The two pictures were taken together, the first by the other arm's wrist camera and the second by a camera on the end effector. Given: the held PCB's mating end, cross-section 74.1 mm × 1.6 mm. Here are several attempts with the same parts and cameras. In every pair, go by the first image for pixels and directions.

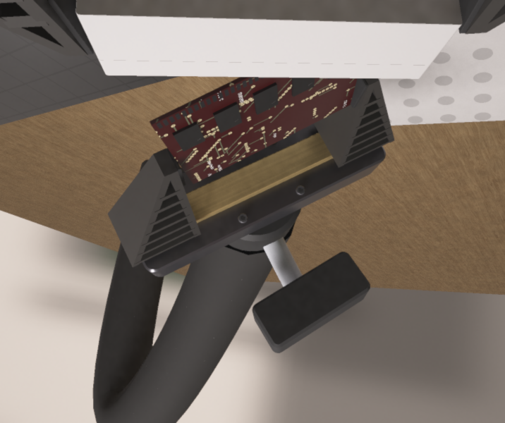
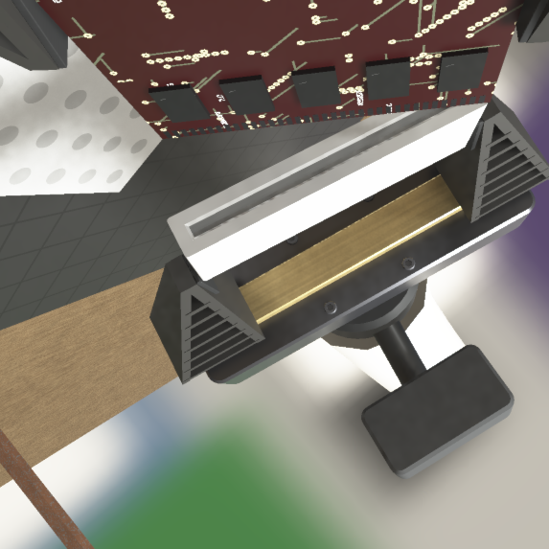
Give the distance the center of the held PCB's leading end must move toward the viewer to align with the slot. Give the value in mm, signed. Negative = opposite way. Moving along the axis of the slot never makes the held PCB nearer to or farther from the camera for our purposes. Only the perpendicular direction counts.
4.8

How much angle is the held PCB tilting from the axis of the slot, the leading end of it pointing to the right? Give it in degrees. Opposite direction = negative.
-7.6

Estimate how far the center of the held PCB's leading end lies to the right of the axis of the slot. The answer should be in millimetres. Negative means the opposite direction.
-0.9

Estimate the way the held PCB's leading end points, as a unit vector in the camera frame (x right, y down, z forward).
[-0.02, -0.23, -0.97]

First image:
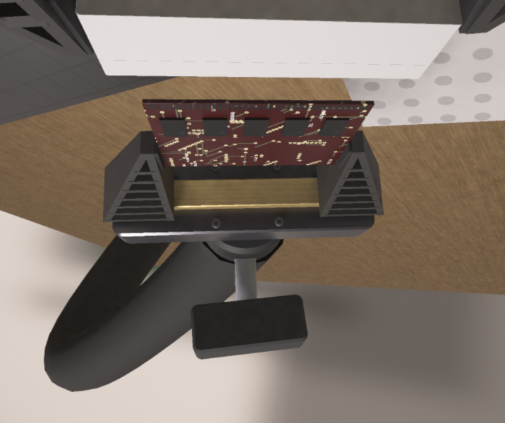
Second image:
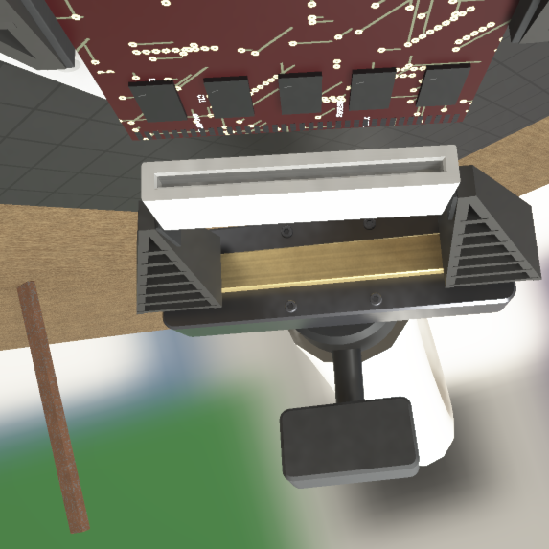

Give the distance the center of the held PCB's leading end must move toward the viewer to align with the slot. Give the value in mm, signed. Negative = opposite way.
0.0

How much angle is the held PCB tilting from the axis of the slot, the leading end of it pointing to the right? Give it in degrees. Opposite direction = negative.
0.0

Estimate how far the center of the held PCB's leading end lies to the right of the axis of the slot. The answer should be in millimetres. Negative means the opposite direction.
0.0

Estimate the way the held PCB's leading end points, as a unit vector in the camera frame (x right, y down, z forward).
[0.11, -0.23, -0.97]

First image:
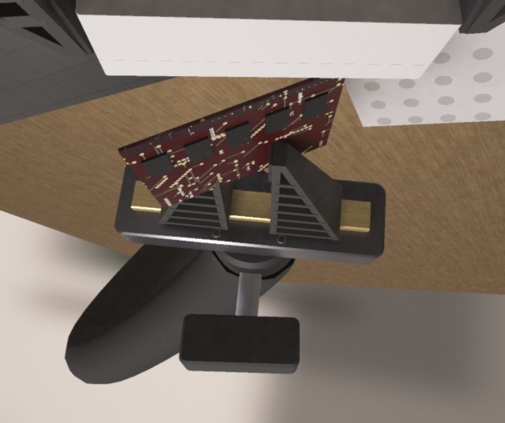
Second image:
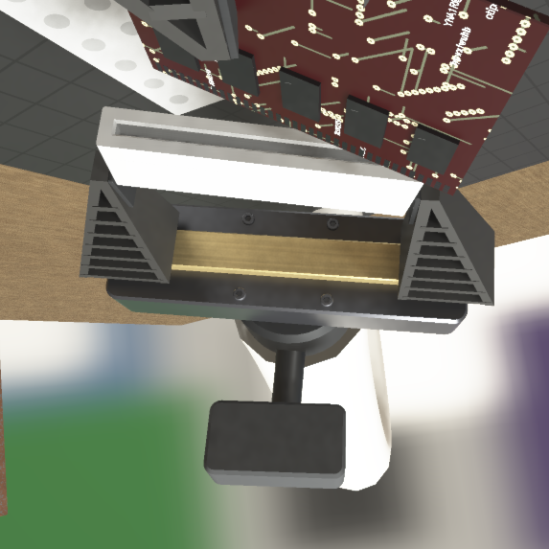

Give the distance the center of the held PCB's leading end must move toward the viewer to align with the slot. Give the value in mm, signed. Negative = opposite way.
-5.7

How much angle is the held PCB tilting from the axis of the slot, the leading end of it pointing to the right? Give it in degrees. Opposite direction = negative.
-5.2

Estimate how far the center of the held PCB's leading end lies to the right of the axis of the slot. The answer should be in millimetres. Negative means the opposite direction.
-7.6

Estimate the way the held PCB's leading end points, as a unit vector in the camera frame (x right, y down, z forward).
[0.02, -0.26, -0.96]

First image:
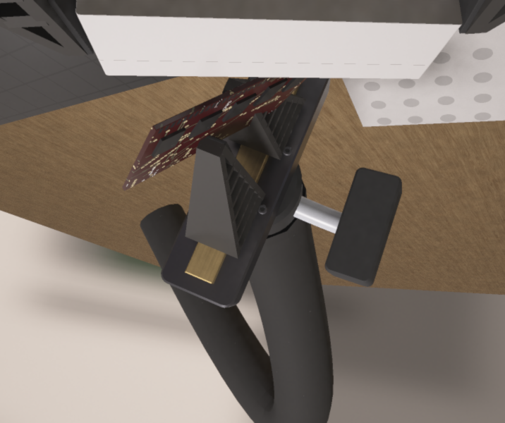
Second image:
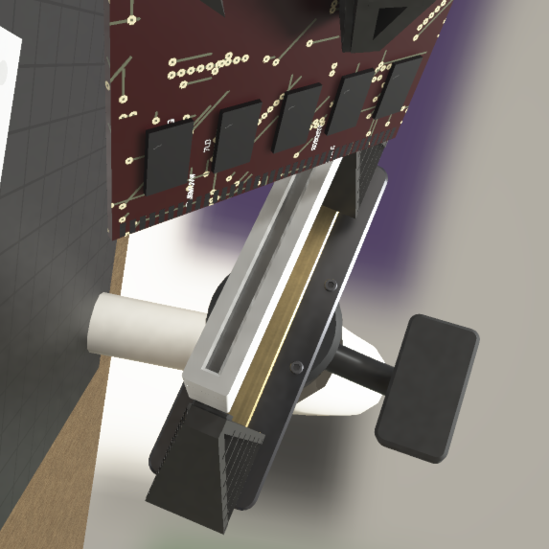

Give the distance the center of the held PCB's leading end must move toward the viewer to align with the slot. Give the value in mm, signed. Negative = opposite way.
3.2

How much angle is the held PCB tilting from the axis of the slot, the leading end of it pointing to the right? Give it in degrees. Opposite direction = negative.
18.8

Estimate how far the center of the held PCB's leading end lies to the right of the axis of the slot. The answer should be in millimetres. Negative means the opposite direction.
-1.8

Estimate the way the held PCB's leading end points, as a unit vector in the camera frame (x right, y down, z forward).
[0.43, -0.23, -0.87]

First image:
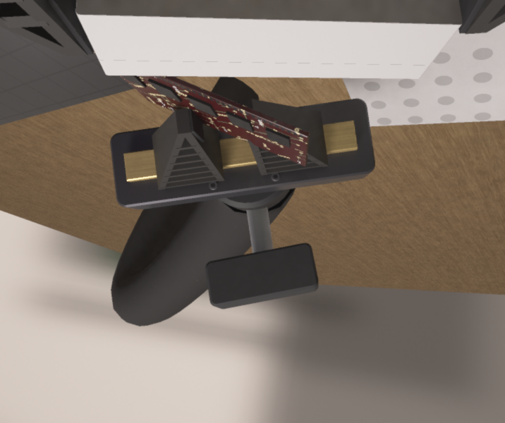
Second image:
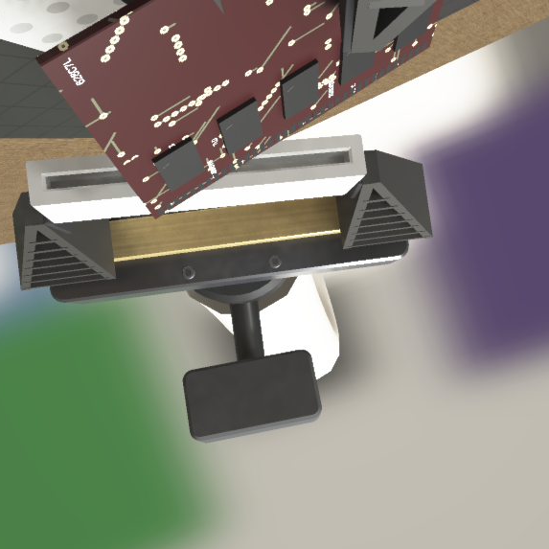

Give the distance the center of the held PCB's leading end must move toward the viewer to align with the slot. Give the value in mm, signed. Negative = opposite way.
1.3

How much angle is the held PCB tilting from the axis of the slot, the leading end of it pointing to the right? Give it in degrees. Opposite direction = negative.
-8.8

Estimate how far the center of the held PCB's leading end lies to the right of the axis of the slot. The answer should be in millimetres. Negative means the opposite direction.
-20.2

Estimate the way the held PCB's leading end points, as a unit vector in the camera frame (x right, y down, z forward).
[-0.04, -0.05, -1.00]

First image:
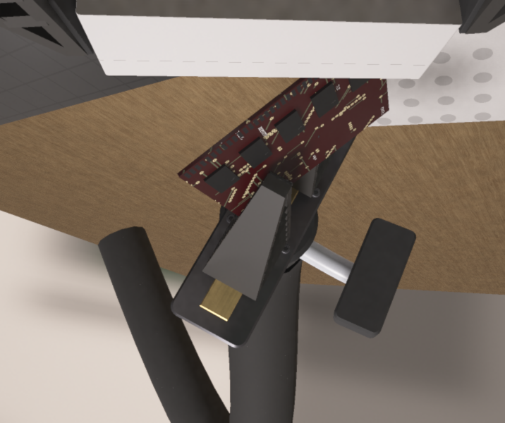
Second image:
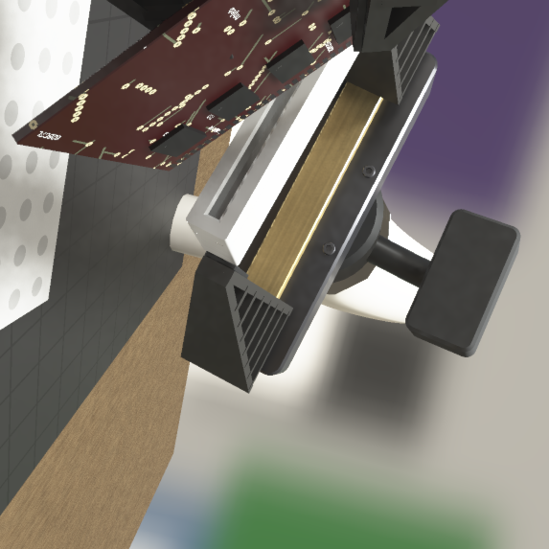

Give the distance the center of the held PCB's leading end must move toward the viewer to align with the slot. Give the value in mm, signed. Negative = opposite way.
-4.1

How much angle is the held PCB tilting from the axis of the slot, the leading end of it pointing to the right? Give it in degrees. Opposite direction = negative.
-20.8

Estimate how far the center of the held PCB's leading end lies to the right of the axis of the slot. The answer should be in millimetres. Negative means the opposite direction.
4.4

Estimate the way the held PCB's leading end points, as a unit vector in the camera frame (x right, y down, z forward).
[-0.25, -0.23, -0.94]
